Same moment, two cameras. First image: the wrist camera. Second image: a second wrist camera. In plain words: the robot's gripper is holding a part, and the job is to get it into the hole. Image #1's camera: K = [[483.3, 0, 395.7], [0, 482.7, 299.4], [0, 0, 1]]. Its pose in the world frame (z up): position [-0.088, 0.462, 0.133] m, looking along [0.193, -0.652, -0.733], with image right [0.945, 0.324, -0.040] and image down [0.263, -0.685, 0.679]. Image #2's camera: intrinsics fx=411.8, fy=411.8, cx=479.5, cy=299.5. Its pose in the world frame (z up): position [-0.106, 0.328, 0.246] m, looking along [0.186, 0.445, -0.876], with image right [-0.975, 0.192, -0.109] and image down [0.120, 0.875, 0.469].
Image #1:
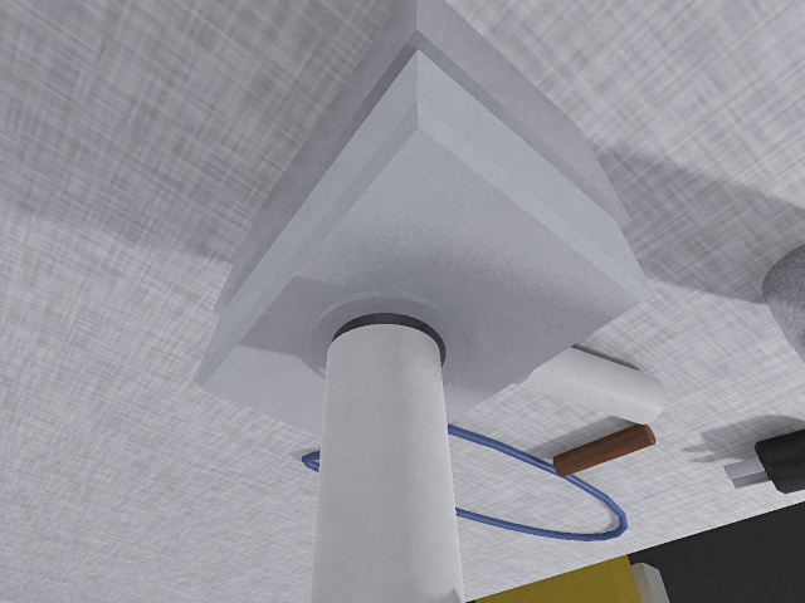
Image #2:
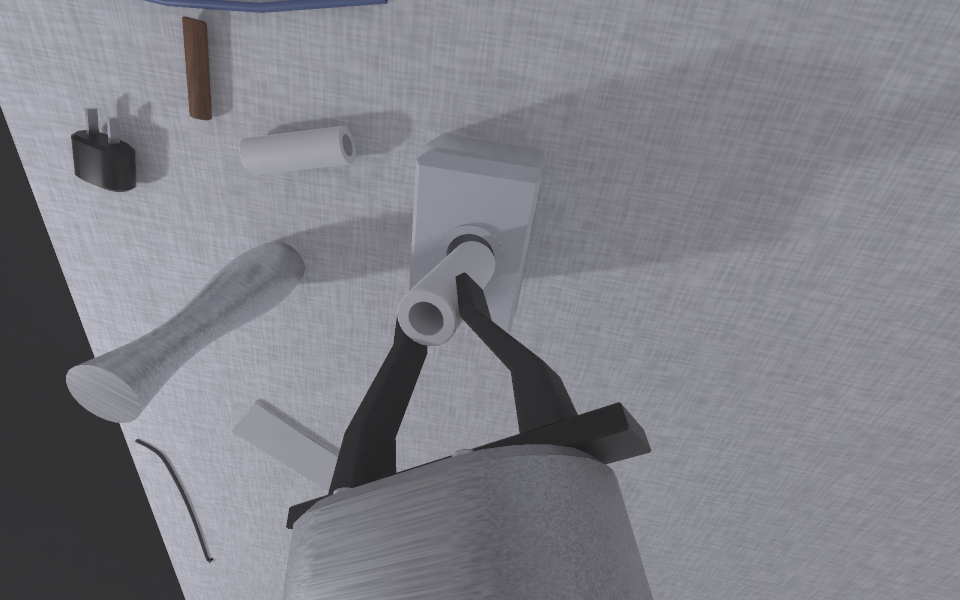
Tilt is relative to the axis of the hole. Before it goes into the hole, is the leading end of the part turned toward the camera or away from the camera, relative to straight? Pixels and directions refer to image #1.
toward

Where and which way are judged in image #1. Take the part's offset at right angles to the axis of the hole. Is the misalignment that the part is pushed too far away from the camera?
No

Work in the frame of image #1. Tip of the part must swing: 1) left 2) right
2

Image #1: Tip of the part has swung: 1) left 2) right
1

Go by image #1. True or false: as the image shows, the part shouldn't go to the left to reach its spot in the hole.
True

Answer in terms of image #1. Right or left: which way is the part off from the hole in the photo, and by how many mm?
Left, 1 mm

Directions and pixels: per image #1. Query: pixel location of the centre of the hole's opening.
(388, 354)

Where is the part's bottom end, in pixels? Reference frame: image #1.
(383, 357)

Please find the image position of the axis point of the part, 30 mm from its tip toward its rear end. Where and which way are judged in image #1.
(386, 534)

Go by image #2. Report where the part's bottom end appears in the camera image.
(473, 263)

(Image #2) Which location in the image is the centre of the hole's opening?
(470, 257)

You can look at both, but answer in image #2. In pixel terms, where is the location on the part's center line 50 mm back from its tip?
(436, 306)

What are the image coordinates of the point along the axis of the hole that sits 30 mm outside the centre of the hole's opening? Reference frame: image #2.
(460, 285)

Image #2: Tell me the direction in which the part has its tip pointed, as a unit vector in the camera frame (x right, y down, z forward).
[0.24, -0.38, 0.89]

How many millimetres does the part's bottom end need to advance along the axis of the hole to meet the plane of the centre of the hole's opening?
3 mm

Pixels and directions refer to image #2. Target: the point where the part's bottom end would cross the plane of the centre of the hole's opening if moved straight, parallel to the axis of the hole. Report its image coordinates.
(473, 260)

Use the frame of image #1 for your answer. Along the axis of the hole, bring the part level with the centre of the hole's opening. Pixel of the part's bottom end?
(384, 345)

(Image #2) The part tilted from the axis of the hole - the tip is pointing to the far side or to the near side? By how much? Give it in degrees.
far side, 3°
